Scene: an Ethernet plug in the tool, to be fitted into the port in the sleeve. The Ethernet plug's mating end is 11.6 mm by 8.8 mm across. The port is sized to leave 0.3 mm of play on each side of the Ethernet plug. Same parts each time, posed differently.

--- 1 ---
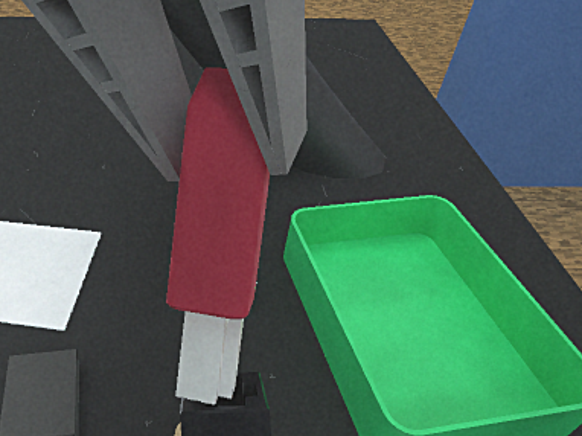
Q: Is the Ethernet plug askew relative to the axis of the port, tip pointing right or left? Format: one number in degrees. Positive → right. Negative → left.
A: -10
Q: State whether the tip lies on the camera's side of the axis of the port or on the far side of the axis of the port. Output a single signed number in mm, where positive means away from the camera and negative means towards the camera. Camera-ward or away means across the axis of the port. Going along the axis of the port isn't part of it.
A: -0.8
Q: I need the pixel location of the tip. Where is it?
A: [201, 386]
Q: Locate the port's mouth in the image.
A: [222, 390]

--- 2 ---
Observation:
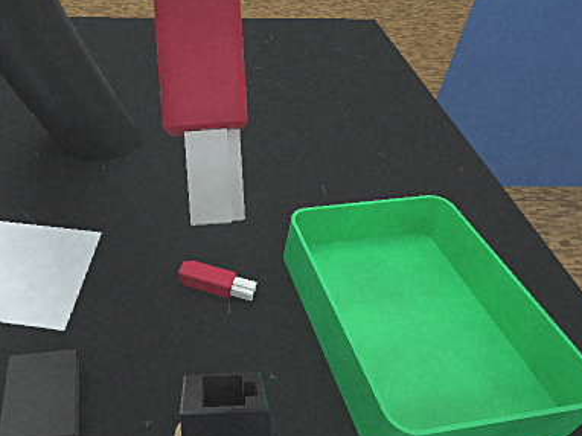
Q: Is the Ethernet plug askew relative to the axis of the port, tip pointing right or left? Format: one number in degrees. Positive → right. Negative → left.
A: 0
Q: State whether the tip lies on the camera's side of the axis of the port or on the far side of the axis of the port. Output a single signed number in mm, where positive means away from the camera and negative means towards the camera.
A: 0.0
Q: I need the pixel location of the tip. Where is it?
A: [211, 220]
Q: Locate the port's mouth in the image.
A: [222, 390]

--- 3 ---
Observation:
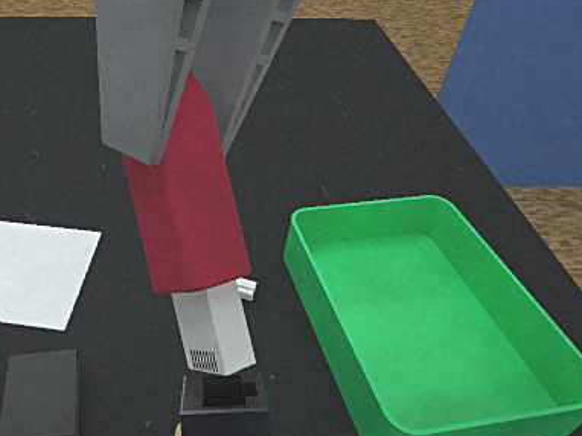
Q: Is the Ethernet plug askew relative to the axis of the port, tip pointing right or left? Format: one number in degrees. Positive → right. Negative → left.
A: 9
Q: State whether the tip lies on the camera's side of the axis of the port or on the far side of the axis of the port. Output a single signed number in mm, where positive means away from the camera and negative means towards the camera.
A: 2.0
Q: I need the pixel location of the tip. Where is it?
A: [221, 366]
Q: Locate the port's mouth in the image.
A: [222, 390]

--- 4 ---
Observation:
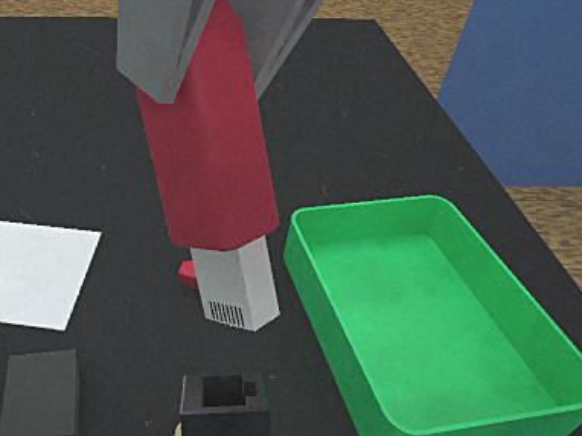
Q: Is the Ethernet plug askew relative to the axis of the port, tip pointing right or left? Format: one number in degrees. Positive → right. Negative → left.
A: 8
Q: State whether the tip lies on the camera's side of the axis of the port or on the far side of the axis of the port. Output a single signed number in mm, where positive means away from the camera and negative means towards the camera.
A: 1.2
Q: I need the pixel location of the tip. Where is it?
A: [241, 317]
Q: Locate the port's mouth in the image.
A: [222, 390]

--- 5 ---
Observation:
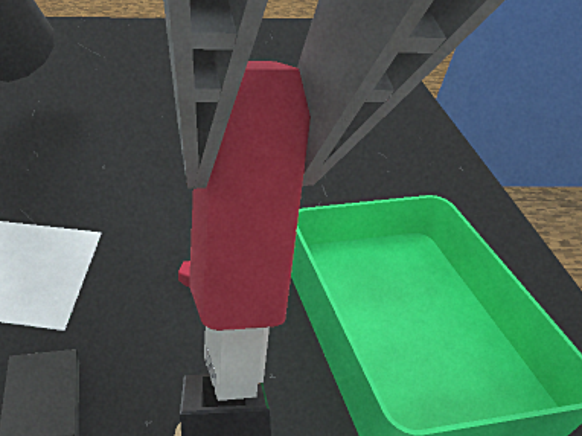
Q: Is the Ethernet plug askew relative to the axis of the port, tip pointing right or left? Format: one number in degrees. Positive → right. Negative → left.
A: -7
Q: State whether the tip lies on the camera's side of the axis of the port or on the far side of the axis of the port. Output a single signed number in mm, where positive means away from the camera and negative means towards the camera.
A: 0.9
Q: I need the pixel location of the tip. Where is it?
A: [228, 376]
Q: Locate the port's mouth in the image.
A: [222, 390]

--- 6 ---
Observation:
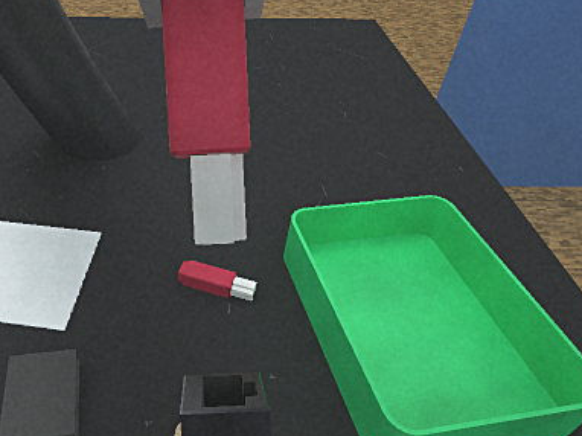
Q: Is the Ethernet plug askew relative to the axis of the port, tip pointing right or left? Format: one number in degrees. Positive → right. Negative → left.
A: -1
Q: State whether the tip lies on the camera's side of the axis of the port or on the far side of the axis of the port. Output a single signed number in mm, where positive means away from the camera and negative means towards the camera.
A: 3.4
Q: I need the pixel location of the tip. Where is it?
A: [214, 240]
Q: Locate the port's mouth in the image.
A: [222, 390]
